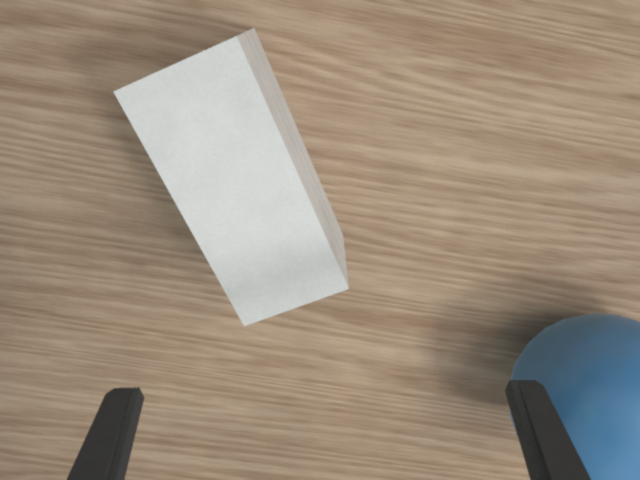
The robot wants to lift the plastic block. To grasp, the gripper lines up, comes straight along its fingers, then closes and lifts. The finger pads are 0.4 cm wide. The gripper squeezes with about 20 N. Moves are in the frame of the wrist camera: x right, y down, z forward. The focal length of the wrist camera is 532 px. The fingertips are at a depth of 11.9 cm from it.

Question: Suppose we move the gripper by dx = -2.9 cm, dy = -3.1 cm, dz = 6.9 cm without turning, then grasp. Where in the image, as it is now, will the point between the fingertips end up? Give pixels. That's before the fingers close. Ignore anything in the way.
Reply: (240, 246)

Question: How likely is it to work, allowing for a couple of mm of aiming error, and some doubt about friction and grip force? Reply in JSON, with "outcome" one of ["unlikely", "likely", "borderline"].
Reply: {"outcome": "likely"}

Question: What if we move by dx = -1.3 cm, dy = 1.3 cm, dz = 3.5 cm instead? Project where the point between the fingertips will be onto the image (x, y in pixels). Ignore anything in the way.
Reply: (279, 398)

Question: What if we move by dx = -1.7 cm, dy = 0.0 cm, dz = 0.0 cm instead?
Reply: (248, 387)

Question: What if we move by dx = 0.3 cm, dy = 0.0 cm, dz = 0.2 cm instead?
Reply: (336, 385)
